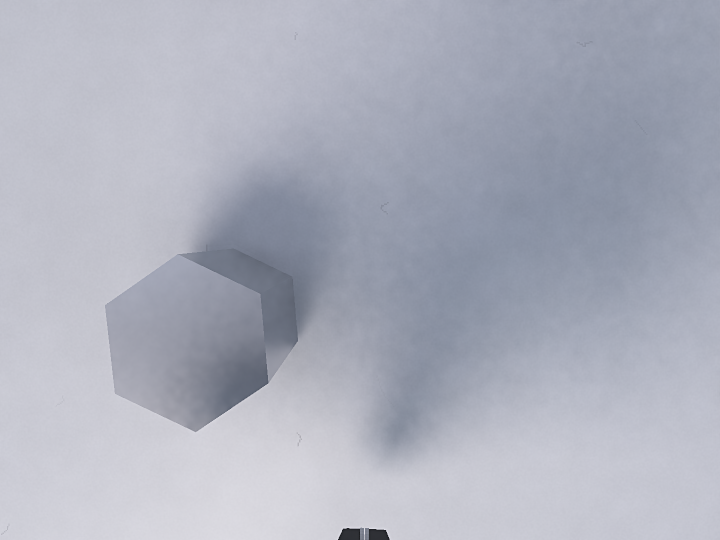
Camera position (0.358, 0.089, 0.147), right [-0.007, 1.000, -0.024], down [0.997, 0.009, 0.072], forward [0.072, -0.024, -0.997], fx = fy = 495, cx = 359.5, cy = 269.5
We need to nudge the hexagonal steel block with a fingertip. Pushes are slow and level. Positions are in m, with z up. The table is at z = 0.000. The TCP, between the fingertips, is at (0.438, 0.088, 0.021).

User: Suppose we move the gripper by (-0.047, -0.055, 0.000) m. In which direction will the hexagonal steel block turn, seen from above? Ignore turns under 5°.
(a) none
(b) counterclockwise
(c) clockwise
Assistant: c
